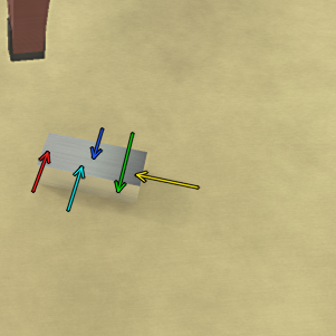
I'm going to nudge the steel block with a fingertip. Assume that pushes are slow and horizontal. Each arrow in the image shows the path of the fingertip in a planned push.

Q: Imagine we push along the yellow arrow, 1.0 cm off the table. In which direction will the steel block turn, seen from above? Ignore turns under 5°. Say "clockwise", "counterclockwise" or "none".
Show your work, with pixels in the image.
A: The push goes from (197, 187) to (136, 174).
In the image, it goes mostly left.
The center of mass is at (91, 167).
The push's line passes through the center of mass.
Pushing left, through the center of mass, slides it with almost no turn.
Answer: none
